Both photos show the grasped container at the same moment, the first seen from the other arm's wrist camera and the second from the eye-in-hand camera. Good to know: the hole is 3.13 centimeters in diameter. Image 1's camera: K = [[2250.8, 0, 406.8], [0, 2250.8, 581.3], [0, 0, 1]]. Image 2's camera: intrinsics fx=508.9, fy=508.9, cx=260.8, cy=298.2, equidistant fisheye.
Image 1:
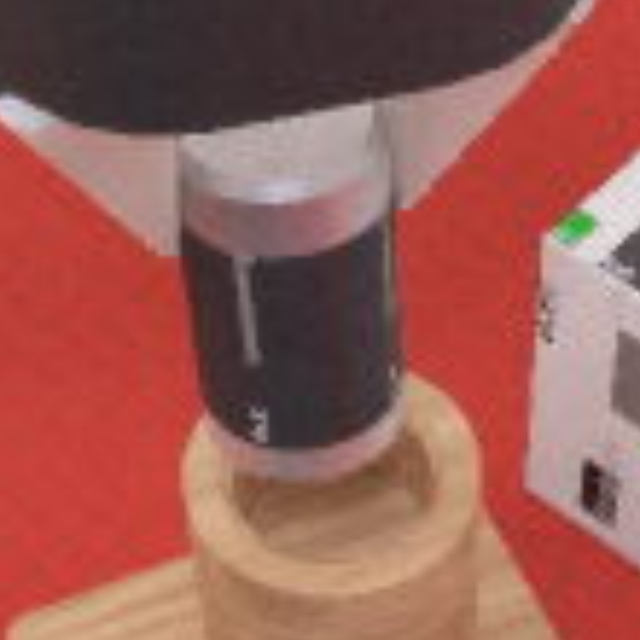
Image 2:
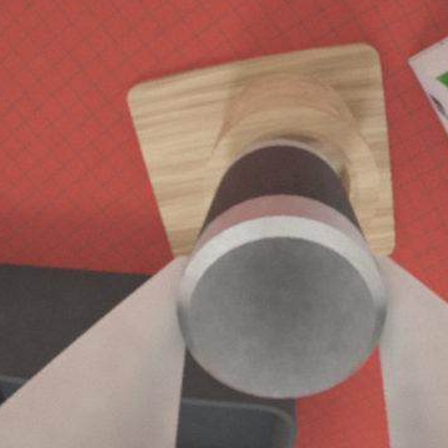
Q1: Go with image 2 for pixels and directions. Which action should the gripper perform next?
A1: Tilt the grasped container's back end 7° further from the camera, pivoting on its leading end. Shift the grasped container 2.9 mm to the right and 3.2 mm further from the camera. Then guide it straight in.
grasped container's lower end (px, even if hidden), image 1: x=305, y=417
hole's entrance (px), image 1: x=332, y=471
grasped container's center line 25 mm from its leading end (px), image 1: x=293, y=294
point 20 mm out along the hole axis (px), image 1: x=327, y=390
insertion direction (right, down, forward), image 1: [0.00, 0.55, 0.83]
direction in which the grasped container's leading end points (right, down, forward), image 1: [0.04, 0.65, 0.76]
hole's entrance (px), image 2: x=292, y=192
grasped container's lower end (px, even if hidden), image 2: x=280, y=199
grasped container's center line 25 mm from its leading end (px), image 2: x=281, y=238
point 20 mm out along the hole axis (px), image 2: x=294, y=228
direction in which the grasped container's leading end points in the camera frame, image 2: [0.03, -0.48, 0.88]
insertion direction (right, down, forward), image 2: [0.03, -0.58, 0.81]
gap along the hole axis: 10.9 mm
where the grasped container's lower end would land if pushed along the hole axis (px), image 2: x=280, y=182
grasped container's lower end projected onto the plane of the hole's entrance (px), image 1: x=308, y=460
